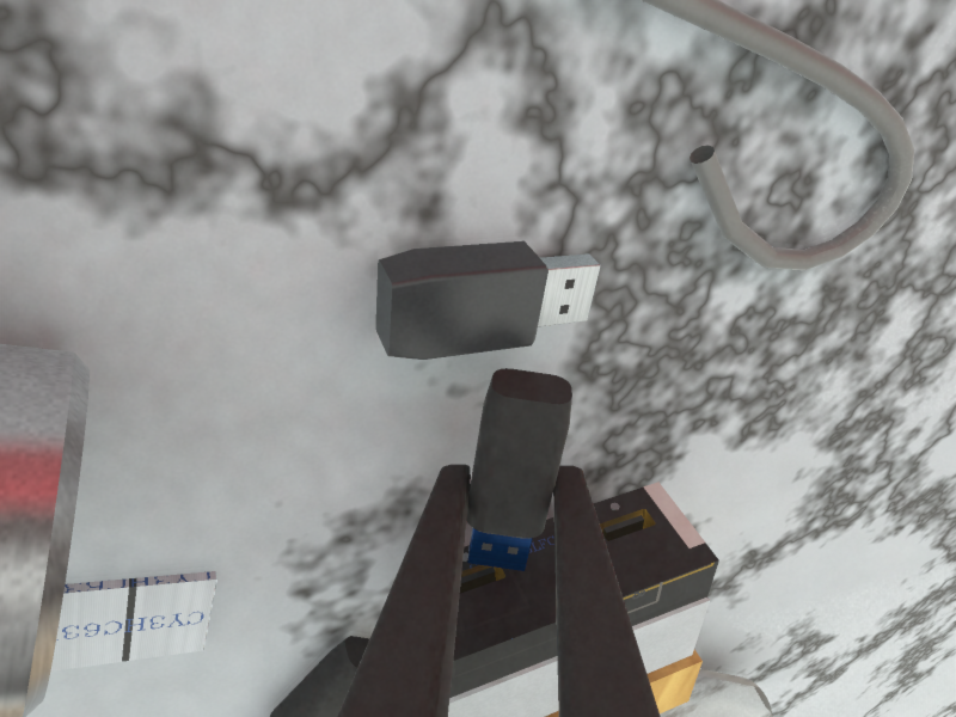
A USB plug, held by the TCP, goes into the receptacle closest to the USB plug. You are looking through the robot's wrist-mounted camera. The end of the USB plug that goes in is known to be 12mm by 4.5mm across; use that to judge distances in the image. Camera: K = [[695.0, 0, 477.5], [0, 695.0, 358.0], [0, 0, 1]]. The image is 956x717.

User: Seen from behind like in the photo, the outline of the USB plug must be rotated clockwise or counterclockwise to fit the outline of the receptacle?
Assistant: counterclockwise
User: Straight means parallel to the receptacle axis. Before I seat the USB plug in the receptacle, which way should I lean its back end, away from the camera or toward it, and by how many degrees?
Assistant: Toward the camera, by 7 degrees.
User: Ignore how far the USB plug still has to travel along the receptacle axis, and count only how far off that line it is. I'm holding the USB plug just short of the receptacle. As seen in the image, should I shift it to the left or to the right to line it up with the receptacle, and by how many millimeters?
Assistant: To the left, 4.7 mm
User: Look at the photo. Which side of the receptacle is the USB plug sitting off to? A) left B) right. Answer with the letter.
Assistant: B
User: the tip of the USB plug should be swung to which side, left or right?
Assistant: right
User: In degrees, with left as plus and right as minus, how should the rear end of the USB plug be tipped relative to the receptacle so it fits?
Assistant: +9°
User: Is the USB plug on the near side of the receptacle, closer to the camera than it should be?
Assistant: No
